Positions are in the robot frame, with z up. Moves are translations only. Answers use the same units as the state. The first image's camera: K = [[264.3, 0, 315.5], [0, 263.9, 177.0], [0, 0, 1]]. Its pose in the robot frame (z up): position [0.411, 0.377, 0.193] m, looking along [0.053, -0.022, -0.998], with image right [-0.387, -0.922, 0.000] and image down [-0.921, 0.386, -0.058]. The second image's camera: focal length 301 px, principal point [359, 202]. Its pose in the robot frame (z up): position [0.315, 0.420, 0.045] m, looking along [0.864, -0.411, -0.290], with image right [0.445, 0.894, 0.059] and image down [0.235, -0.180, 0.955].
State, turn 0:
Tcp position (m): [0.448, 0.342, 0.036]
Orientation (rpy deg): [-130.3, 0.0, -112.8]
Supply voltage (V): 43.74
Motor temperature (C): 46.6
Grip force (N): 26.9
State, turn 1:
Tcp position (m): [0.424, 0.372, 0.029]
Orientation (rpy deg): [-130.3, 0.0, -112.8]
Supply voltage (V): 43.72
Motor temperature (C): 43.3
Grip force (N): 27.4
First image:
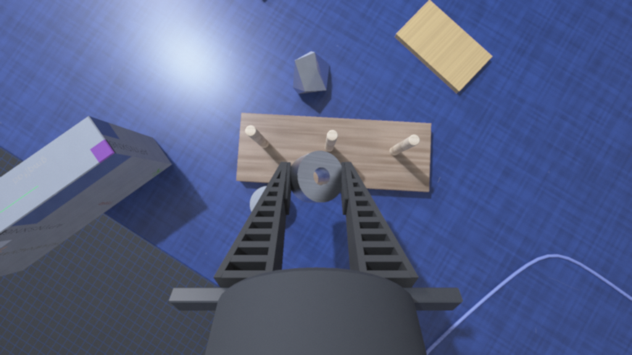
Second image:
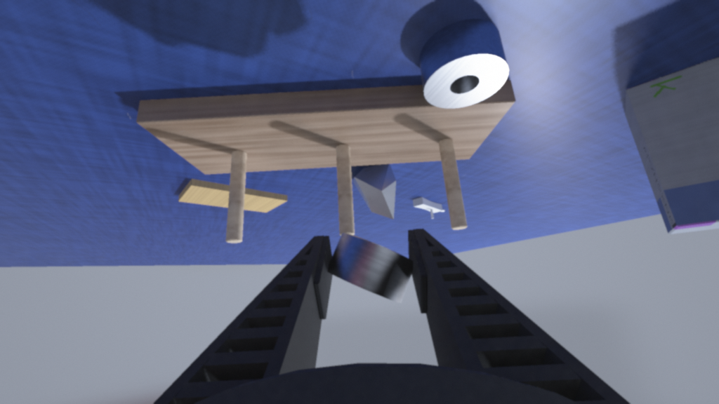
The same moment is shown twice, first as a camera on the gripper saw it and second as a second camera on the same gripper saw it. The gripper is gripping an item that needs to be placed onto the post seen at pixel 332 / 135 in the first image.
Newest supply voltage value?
43.72 V
